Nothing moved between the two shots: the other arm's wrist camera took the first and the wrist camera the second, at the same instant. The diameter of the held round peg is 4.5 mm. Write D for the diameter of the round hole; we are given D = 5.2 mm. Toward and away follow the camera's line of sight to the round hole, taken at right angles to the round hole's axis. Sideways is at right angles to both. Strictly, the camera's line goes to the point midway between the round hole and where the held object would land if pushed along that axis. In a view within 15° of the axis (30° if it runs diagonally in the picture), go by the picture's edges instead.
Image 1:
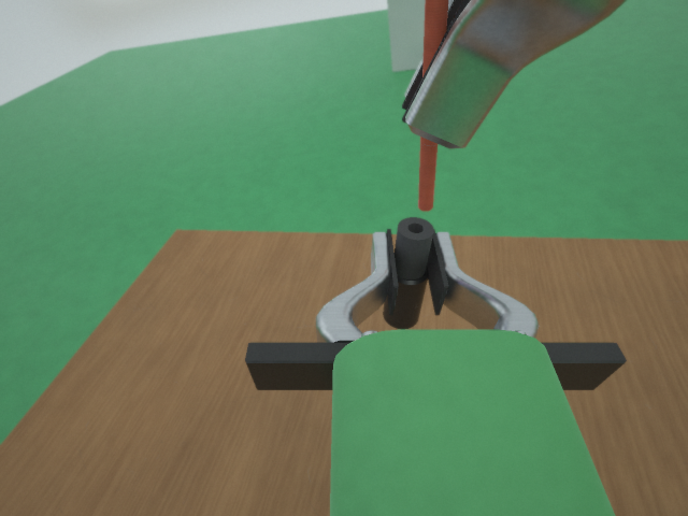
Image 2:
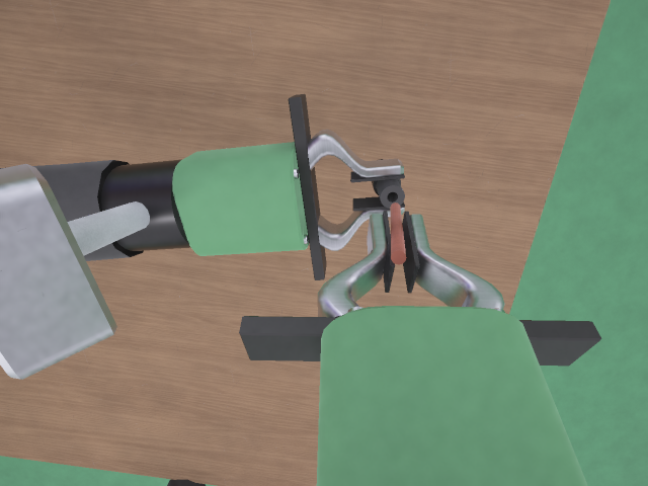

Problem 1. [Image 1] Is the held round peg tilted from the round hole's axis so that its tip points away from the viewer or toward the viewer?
Away
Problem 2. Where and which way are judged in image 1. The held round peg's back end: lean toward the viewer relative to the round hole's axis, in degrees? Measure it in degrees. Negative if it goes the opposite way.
9
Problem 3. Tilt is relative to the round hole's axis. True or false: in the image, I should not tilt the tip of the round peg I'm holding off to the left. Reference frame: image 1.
False
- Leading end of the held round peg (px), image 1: (425, 206)
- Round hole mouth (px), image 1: (415, 228)
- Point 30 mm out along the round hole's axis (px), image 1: (430, 142)
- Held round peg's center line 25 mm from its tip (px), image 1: (429, 136)
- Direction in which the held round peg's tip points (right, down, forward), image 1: [0.13, 0.62, 0.78]
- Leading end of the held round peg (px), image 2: (395, 207)
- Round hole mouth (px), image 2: (392, 197)
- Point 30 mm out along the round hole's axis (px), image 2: (403, 222)
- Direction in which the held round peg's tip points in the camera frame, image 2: [0.17, -0.34, 0.92]
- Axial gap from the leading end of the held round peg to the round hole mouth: 9 mm
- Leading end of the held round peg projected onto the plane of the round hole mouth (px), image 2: (392, 200)
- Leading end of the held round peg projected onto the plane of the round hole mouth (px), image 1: (421, 228)
